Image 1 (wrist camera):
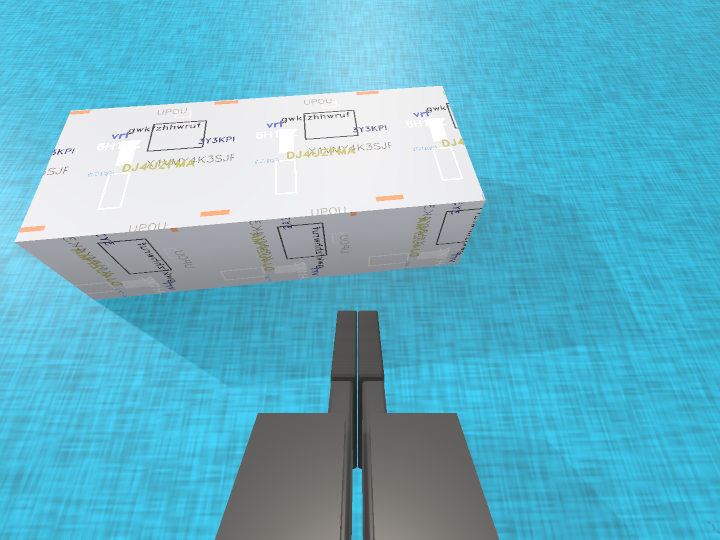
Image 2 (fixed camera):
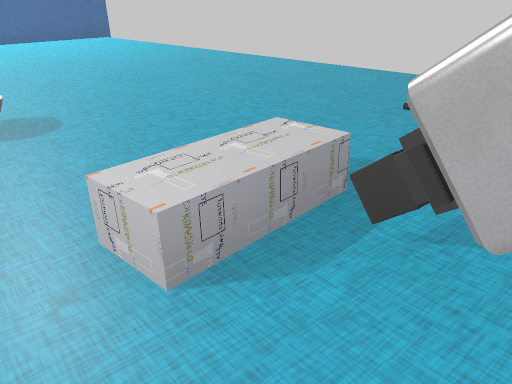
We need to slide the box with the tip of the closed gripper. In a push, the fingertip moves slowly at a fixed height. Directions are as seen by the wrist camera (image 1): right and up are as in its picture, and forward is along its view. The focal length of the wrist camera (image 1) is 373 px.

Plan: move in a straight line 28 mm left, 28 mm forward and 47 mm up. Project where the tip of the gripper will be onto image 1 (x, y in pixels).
(281, 204)

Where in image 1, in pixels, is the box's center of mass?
(272, 190)

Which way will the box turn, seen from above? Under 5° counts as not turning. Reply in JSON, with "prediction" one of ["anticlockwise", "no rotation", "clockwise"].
{"prediction": "no rotation"}
